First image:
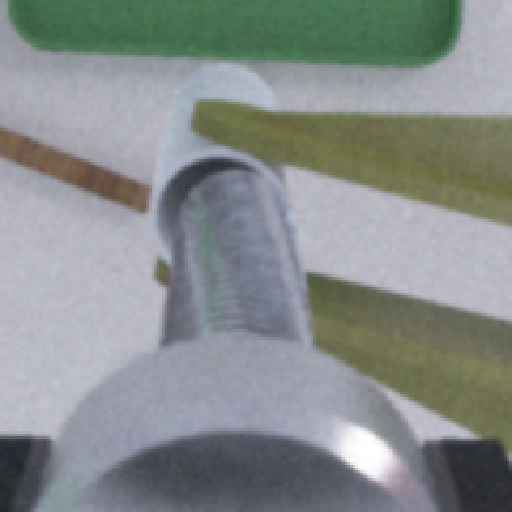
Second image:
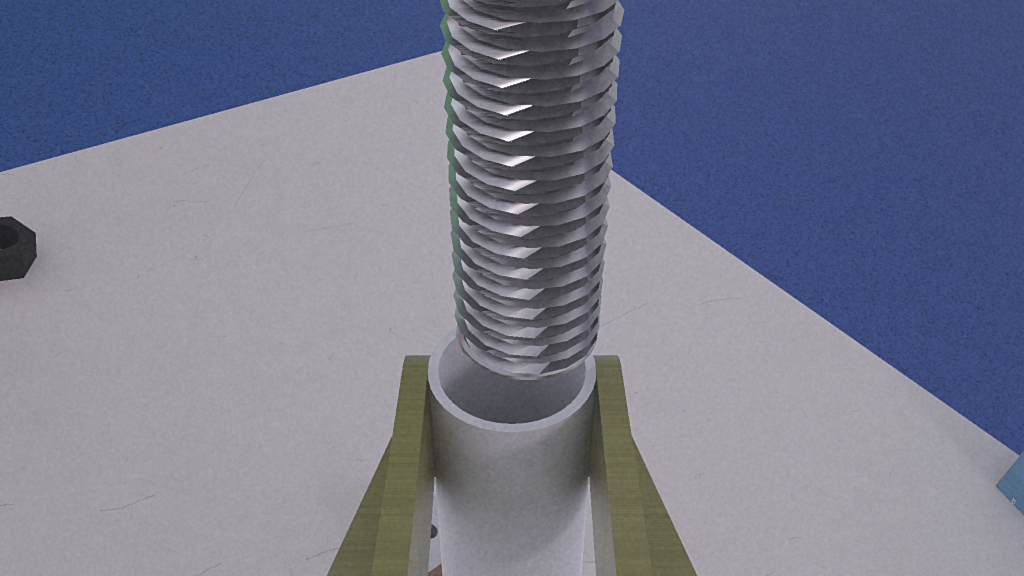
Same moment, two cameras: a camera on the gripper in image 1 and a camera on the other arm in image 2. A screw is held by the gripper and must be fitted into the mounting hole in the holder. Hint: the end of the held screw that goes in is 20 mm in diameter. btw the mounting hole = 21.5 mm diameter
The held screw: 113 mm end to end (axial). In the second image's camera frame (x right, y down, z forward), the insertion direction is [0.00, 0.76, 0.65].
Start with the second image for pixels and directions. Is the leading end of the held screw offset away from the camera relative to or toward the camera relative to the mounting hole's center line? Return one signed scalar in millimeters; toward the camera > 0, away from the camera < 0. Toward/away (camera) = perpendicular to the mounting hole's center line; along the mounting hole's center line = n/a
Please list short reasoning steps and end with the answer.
The second image: leading end at (527, 332), mounting hole at (512, 368)
The first image: leading end at (236, 226), mounting hole at (218, 218)
Let g be the gap along the axis, d the offset away from the second image's camera, and s the offset to the right in the second image
s ≈ 2.2 mm
In the second image it looks 4.9 mm out along the axis: 0.71 g + 0.71 d - 0.01 s = 4.9
In the first image it looks 3.1 mm across the axis (right is positive): -0.98 d + 0.21 s = 3.1
Solving: g = 9.6 mm, d = -2.7 mm
Answer: 2.7
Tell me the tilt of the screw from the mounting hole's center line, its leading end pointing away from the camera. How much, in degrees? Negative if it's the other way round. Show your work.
If it were straight, the screw would be seen about 47° from end-on
It's seen about 47° from end-on
Its tail end leans 47 - 47 = 0°
Answer: 0
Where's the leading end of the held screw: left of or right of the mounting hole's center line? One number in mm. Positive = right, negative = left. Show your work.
Leading end at (527, 332), mounting hole at (512, 368)
Gap along the axis ≈ 9.6 mm
Pushed straight in, it lands at (526, 381)
Its miss has a component of 15.1 px right
Scale that way ≈ 6.94 px/mm
Offset = 15.1 / 6.94 = 2.2 mm
Answer: 2.2
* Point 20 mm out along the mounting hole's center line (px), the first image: (216, 254)
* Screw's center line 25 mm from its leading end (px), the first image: (236, 275)
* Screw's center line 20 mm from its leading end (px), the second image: (529, 215)
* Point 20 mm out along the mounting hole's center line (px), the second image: (512, 261)
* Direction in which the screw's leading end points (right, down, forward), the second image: [0.00, 0.76, 0.65]
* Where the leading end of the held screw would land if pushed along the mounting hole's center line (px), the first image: (236, 210)
